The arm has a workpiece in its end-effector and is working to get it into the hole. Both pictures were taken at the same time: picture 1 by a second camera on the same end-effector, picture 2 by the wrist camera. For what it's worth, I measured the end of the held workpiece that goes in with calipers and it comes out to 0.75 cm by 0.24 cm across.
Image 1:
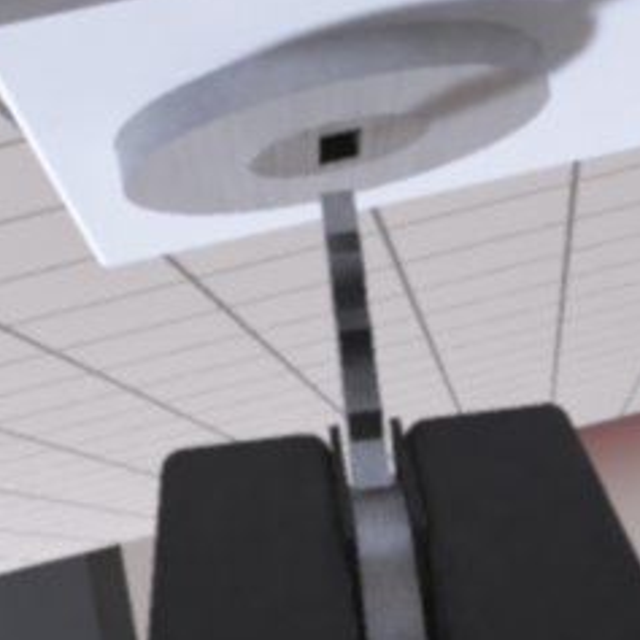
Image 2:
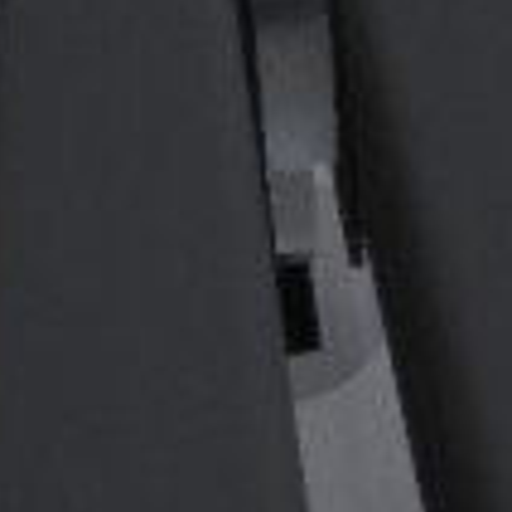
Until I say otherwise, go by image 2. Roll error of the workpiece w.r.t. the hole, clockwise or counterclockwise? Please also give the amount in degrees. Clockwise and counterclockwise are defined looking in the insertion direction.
0 degrees

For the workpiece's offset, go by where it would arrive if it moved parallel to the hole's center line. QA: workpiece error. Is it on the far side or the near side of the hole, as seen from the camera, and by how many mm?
Far side, 0.7 mm

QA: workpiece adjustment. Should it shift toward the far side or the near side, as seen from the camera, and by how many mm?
Near side, 0.7 mm

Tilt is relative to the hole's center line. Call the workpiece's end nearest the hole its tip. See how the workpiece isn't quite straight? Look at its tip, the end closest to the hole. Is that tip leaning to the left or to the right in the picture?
Left

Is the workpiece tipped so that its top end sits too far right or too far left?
right

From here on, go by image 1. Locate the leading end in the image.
(336, 194)

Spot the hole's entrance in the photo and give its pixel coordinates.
(339, 146)

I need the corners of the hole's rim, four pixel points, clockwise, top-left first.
(317, 135), (361, 126), (359, 156), (318, 165)

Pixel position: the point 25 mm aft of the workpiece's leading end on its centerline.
(380, 558)

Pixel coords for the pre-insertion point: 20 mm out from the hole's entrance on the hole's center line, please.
(405, 423)

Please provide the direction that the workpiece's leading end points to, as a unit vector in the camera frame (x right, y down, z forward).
[-0.12, -0.93, 0.34]

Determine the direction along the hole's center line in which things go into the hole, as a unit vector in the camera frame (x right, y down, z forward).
[-0.23, -0.91, 0.34]

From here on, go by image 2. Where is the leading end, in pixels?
(293, 244)

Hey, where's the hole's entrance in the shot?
(287, 287)

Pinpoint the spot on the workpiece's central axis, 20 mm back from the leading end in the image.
(281, 56)

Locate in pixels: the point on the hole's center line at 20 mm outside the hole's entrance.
(235, 112)

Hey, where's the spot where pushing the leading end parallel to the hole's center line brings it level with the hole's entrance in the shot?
(300, 271)

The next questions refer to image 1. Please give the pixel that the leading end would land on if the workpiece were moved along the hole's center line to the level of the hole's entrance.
(326, 152)

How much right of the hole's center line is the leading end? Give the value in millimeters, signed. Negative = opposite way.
-1.0

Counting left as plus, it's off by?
1.0 mm
